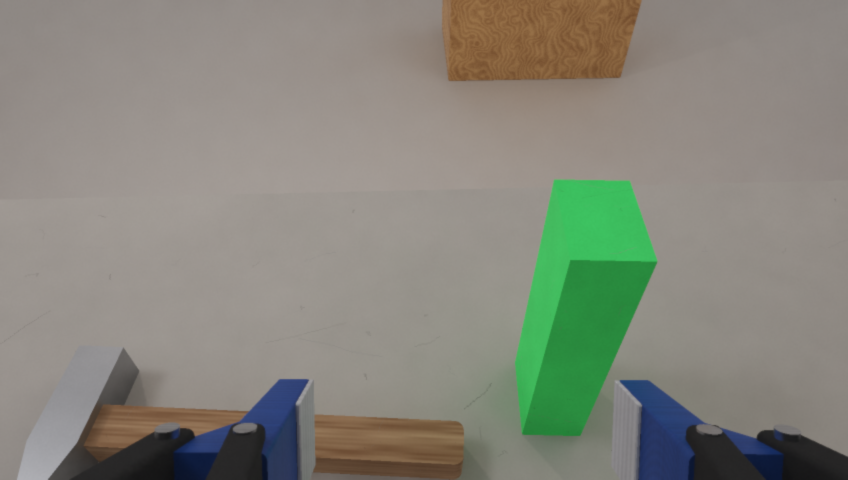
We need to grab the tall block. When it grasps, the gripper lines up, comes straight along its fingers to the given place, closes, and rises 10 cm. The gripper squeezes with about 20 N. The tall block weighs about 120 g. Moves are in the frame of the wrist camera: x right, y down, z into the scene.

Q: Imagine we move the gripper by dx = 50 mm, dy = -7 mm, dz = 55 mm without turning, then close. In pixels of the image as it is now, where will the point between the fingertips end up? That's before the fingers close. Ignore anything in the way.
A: (593, 352)

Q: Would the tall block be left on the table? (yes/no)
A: yes

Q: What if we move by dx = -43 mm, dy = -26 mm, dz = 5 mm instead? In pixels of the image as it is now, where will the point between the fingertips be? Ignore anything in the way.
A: (300, 319)

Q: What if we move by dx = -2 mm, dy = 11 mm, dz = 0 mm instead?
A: (455, 464)

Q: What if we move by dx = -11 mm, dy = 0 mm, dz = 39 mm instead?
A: (420, 384)

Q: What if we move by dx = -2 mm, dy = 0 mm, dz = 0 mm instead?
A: (456, 422)
